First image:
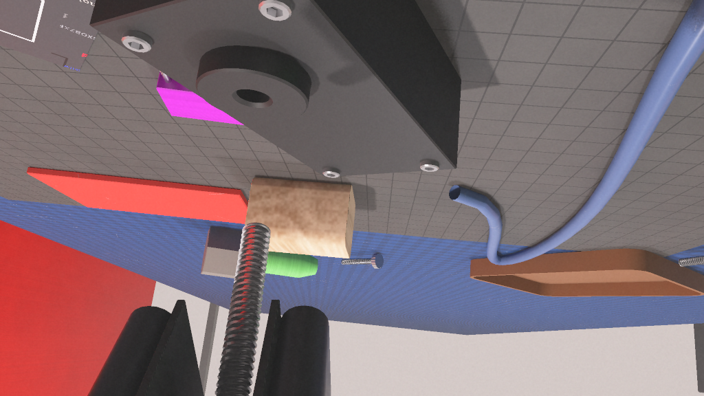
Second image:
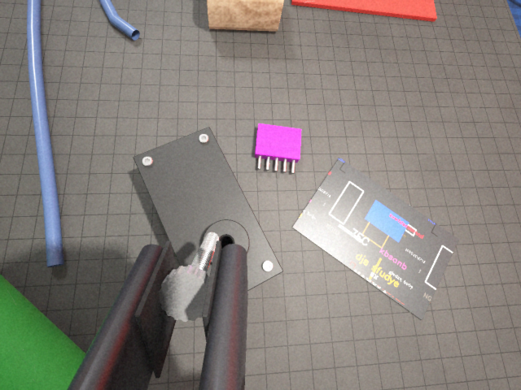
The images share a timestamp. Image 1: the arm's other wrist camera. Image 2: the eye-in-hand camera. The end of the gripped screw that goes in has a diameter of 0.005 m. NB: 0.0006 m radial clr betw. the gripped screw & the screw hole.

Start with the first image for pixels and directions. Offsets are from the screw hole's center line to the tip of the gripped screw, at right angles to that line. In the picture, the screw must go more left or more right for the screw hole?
More left

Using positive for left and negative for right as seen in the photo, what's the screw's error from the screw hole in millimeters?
-4.4 mm

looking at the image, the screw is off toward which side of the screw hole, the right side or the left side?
the right side

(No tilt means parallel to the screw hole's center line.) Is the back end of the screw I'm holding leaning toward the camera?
Yes.

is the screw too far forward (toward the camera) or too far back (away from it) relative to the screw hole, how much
too far forward, 1.8 mm

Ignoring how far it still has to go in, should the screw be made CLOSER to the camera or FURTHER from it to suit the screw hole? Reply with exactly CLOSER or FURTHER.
FURTHER

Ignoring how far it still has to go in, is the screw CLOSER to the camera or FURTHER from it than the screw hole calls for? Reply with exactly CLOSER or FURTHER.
CLOSER
